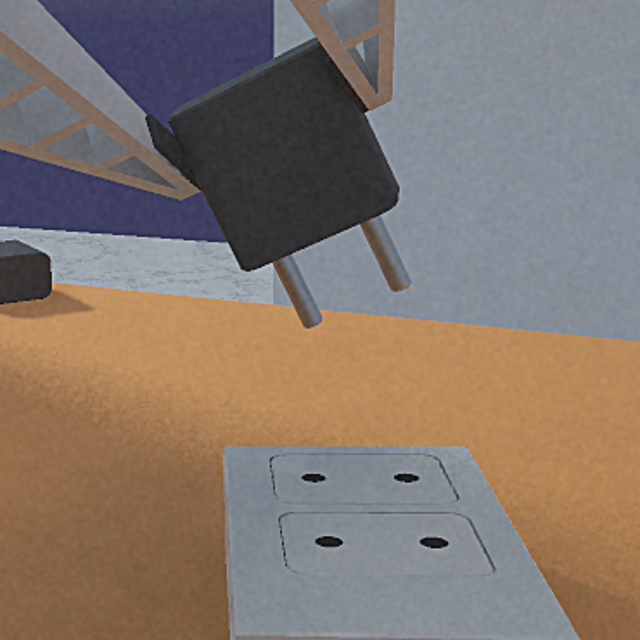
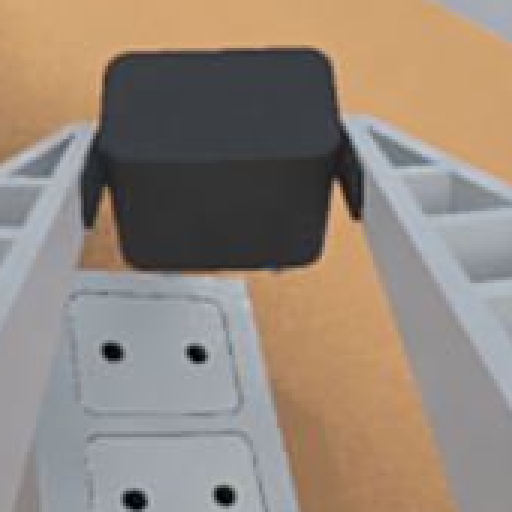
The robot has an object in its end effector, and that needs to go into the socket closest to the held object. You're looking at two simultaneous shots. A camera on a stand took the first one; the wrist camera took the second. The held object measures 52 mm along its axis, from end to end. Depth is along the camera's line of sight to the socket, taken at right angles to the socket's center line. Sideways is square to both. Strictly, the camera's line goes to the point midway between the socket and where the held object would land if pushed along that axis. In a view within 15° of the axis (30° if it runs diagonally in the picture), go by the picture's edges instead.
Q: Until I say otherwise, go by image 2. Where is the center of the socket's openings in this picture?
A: x=155, y=353
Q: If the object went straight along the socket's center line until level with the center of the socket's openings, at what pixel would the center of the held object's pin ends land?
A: x=150, y=347
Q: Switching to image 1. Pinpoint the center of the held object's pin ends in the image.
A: x=357, y=306
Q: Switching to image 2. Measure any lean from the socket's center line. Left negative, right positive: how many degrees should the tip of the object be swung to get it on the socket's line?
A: -18°
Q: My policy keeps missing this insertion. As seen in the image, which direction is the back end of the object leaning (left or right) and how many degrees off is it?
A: Left, 18 degrees
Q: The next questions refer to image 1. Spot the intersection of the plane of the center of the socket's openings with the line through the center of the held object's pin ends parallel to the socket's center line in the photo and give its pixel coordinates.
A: x=353, y=475
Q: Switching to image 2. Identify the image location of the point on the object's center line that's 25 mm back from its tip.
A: x=221, y=199
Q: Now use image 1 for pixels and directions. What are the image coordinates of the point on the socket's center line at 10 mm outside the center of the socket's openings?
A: x=360, y=432
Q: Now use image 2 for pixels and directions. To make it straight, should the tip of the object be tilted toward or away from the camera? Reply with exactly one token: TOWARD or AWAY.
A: TOWARD
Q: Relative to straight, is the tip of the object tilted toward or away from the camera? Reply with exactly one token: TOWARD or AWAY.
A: AWAY
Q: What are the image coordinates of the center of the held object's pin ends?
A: x=222, y=268
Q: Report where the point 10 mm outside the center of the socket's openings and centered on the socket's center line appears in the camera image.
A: x=173, y=335
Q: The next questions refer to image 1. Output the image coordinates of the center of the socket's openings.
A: x=359, y=477
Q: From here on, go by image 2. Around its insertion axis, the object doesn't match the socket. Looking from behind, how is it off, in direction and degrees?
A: Clockwise by 9°
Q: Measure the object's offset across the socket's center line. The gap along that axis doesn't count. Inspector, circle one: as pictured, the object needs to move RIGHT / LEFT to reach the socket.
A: Right
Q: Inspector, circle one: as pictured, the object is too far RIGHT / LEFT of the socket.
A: Left
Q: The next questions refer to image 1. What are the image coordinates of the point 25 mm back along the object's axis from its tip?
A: x=305, y=197
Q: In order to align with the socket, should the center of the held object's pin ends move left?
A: no
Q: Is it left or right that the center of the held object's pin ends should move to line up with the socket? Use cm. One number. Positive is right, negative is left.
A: 0.12
